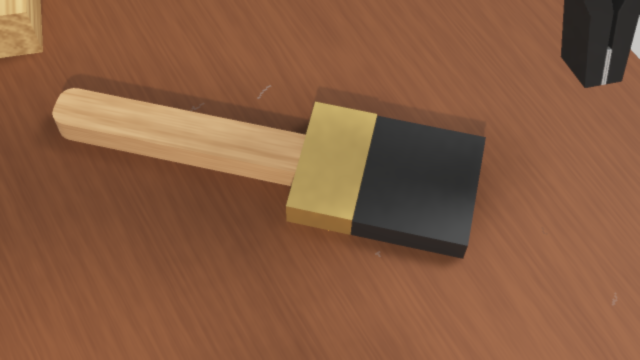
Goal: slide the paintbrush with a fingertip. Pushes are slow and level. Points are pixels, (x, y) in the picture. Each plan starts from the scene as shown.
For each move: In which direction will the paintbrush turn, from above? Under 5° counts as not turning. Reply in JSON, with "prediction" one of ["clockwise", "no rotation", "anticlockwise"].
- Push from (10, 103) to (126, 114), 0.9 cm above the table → {"prediction": "no rotation"}
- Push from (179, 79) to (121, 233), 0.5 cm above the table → {"prediction": "anticlockwise"}
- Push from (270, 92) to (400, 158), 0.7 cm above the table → {"prediction": "clockwise"}
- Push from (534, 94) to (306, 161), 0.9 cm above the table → {"prediction": "clockwise"}
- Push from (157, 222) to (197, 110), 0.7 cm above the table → {"prediction": "clockwise"}
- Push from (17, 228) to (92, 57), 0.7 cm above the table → {"prediction": "clockwise"}
